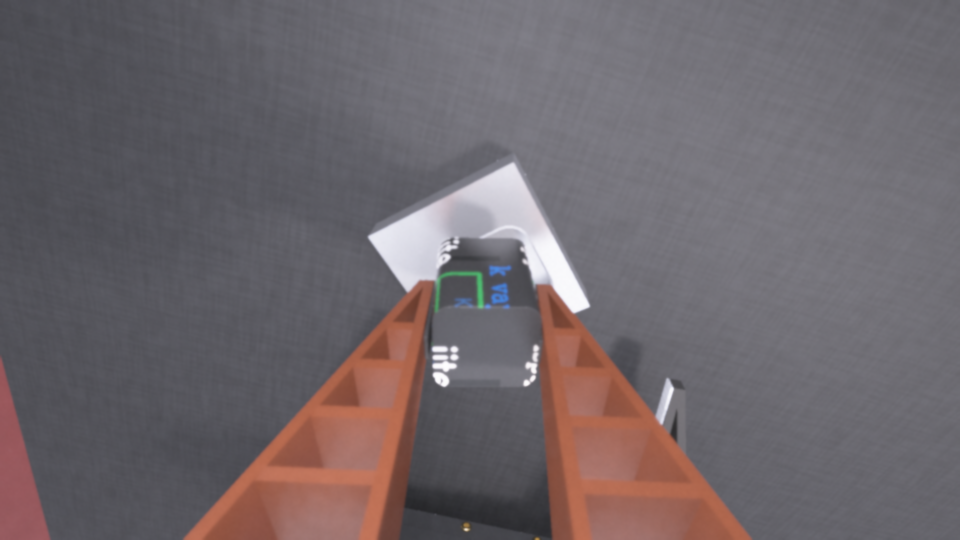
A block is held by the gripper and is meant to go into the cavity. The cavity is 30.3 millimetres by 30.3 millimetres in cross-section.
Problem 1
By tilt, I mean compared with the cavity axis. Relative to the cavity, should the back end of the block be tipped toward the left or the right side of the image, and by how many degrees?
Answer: Toward the left side, 5.6 degrees
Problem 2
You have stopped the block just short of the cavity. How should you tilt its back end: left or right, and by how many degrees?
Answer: Left, 5.6°
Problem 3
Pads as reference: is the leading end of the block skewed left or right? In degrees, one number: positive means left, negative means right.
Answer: 3.2
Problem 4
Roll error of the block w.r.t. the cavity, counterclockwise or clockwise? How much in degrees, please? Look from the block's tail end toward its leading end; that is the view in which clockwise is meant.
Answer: 30.6° clockwise
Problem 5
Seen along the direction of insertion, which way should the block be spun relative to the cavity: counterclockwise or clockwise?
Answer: It should be spun counterclockwise.
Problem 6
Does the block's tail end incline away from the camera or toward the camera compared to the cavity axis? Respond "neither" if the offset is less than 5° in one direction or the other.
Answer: neither
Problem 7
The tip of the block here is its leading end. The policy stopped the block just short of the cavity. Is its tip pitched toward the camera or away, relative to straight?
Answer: Its tip is pitched toward the camera.
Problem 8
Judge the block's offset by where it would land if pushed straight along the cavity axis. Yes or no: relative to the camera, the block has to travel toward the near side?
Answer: No
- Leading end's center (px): [482, 275]
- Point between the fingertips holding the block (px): [485, 292]
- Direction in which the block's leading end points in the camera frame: [-0.03, -0.54, 0.84]
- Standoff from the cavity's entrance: 13.8 mm
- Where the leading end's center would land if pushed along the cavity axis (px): [484, 255]
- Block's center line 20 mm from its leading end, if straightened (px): [477, 311]
